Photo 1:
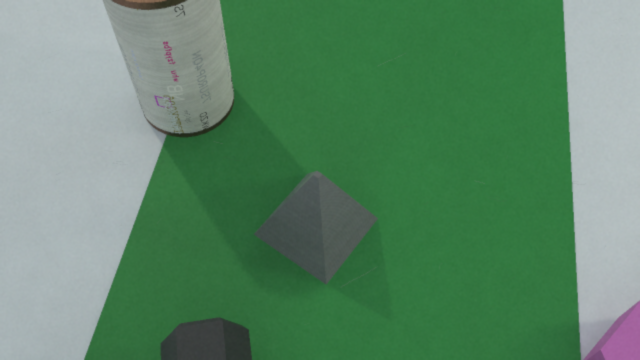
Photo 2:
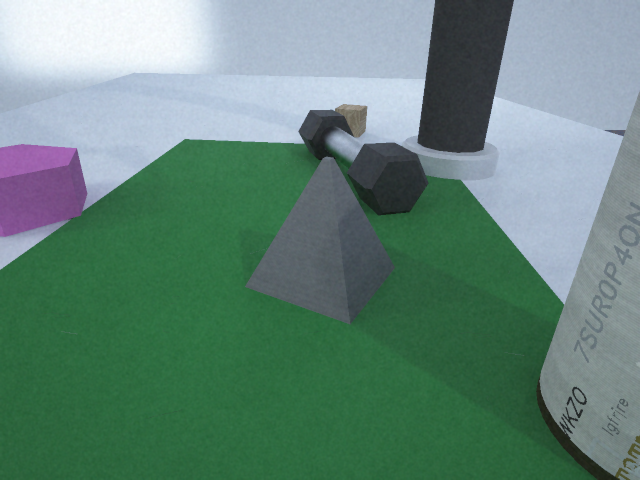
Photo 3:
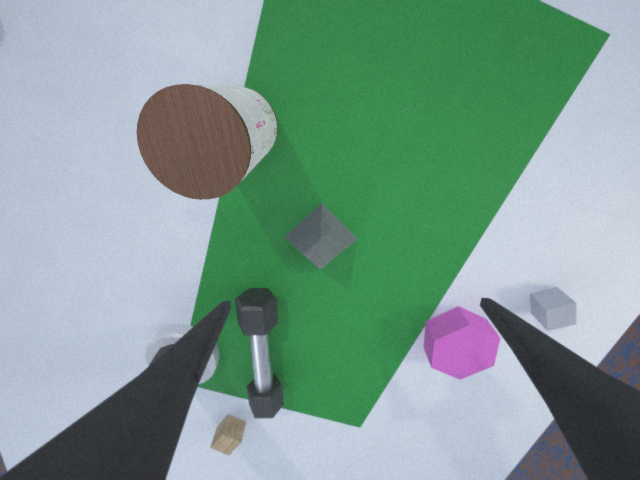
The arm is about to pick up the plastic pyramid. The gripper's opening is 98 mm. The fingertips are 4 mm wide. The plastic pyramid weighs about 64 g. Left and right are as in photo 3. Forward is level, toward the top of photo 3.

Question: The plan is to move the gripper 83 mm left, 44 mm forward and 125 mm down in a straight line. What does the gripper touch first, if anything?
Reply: The can
